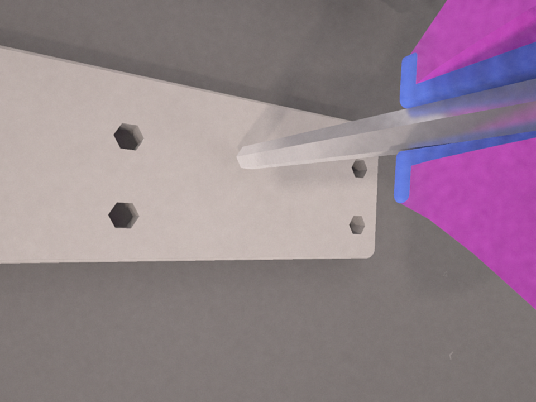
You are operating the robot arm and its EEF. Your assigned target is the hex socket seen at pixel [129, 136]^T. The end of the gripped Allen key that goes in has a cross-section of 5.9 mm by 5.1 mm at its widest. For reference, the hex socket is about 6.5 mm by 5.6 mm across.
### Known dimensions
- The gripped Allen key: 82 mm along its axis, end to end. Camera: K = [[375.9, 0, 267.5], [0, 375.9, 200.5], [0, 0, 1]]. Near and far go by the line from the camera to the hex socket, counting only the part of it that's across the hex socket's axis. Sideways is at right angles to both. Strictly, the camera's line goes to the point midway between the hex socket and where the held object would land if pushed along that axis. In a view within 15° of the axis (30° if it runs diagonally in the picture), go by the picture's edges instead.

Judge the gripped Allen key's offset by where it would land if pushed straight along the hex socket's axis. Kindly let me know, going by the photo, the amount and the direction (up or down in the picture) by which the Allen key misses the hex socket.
Down, 15 mm
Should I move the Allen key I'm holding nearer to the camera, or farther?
I should move it nearer.
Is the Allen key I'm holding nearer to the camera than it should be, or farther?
It's farther than it should be.
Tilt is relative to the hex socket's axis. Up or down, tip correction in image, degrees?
Down 2°
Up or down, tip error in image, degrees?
Up 2°
